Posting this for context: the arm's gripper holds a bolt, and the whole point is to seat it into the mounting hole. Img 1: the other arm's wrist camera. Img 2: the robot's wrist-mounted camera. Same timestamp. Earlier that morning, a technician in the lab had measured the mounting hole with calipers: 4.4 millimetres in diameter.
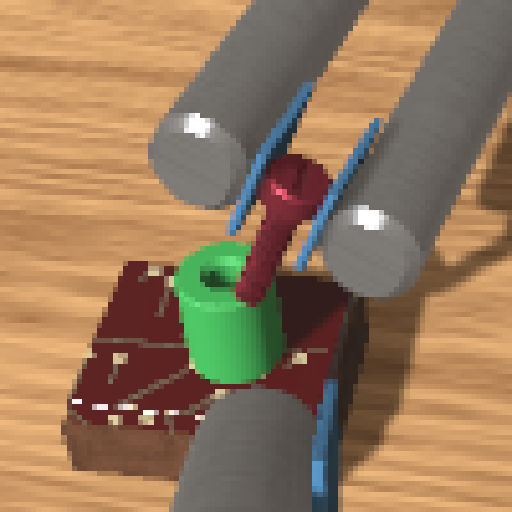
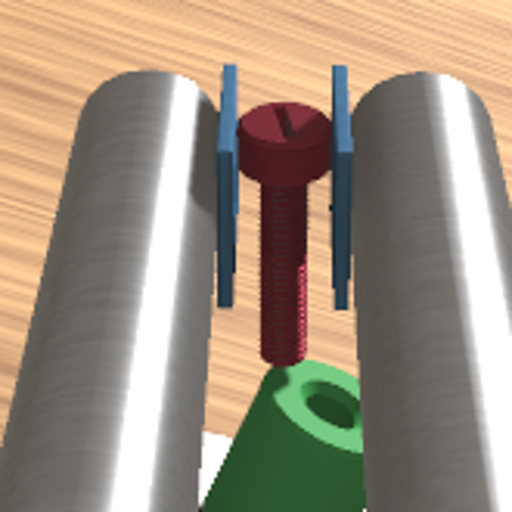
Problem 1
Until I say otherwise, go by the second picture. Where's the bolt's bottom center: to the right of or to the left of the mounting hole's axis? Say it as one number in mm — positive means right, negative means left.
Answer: -6
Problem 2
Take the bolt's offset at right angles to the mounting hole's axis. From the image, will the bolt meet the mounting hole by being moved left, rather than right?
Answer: No
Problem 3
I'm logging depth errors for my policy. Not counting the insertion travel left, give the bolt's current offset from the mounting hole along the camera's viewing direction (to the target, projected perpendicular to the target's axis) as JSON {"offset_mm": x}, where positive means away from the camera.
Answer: {"offset_mm": 2}
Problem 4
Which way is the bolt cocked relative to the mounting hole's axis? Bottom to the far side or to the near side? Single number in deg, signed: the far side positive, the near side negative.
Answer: 9
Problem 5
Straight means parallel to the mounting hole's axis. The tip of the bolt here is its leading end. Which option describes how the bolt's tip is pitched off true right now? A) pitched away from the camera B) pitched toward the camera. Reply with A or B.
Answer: A
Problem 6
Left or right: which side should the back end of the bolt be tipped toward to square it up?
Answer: Right
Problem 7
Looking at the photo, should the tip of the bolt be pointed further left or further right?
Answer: It should be pointed further left.
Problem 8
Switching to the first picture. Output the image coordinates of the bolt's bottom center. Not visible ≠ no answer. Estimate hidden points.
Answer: (248, 293)
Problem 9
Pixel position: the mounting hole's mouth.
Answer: (223, 272)
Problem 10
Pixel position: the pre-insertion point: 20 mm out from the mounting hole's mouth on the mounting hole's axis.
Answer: (202, 147)
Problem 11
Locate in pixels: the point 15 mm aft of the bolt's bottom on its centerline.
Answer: (283, 214)
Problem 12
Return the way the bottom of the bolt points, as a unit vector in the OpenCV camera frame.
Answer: [-0.34, 0.62, 0.71]
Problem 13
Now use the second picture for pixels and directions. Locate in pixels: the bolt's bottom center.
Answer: (283, 354)
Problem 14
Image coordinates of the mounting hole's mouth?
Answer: (334, 404)
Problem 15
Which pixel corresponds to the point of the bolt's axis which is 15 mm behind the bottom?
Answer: (284, 195)
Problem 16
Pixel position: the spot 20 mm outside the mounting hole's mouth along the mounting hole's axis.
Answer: (436, 202)
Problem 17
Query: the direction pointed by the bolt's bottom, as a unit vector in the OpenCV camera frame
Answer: [0.00, 0.93, 0.36]
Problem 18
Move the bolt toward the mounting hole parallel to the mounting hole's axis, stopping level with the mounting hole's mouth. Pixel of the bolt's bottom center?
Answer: (279, 362)
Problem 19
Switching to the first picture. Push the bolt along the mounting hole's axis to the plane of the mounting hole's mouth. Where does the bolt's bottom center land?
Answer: (249, 298)
